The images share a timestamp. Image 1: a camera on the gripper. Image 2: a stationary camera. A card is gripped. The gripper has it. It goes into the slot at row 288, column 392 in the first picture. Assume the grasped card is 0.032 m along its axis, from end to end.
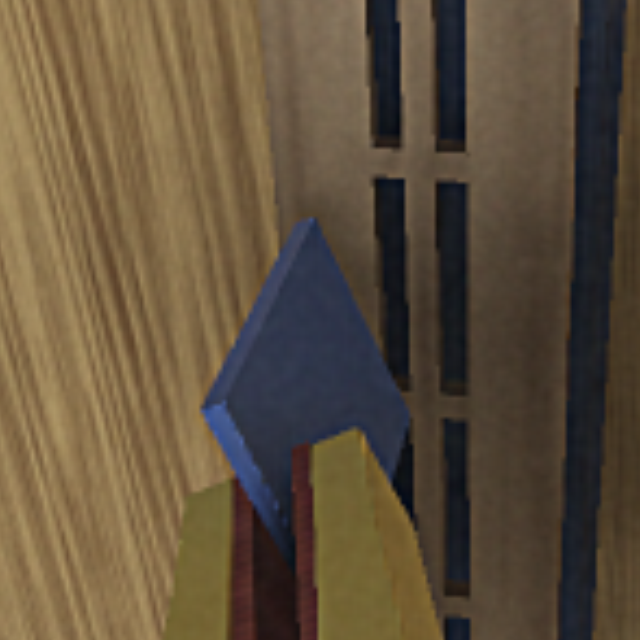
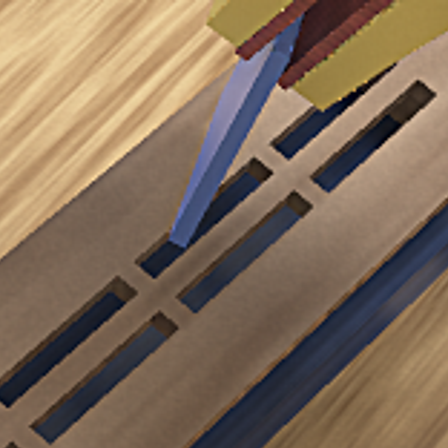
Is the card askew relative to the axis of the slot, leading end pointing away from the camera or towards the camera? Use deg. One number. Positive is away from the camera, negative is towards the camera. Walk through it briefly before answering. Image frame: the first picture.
If it were straight, the card would be seen about 34° from end-on
It's seen about 34° from end-on
Its back end leans 34 - 34 = 0°
Answer: 0
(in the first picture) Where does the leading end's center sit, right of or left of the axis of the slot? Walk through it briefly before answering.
Leading end at [355, 321], slot at [392, 288]
Gap along the axis ≈ 6.0 mm
Pushed straight in, it lands at [368, 291]
Its miss has a component of 20.8 px left
Scale that way ≈ 9.79 px/mm
Offset = 20.8 / 9.79 = 2.1 mm
Answer: left
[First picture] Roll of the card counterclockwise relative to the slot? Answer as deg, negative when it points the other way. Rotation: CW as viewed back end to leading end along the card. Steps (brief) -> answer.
Across its leading end, its midline runs from [346, 324] to [365, 318]
Matched to the slot, that would run from [345, 320] to [365, 322]
So it's rolled about 21° counterclockwise
Answer: 21
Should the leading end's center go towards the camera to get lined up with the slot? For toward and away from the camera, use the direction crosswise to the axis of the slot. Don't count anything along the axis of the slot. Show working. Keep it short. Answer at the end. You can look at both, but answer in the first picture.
The first picture: leading end at [355, 321], slot at [392, 288]
The second picture: leading end at [202, 171], slot at [205, 216]
Let g be the gap along the axis, d the offset away from the first picture's camera, and s the offset to the right in the first picture
s ≈ -2.1 mm
In the first picture it looks 4.4 mm out along the axis: 0.54 g + 0.84 d + 0.01 s = 4.4
In the second picture it looks 4.3 mm out along the axis: 0.7 g - 0.56 d - 0.44 s = 4.3
Solving: g = 6.0 mm, d = 1.4 mm
Answer: yes
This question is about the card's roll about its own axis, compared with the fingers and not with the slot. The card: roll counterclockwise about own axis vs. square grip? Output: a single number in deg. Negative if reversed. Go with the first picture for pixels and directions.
-1
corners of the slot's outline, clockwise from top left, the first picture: [372, 176], [404, 178], [410, 391], [382, 389]
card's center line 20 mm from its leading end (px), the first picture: [309, 439]
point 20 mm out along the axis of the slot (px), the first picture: [346, 398]
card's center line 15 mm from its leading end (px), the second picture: [249, 84]
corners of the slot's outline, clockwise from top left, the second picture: [133, 261], [254, 156], [274, 173], [154, 279]
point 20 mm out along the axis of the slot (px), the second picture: [264, 100]
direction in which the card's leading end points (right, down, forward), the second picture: [-0.35, 0.40, 0.84]
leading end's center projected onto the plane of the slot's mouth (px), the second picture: [185, 205]
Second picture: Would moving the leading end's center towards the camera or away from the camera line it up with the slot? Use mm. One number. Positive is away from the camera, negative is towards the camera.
-0.2
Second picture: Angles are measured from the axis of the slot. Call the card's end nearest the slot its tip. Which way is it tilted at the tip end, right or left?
left
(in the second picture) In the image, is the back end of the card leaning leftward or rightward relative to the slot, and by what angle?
Rightward, 2°
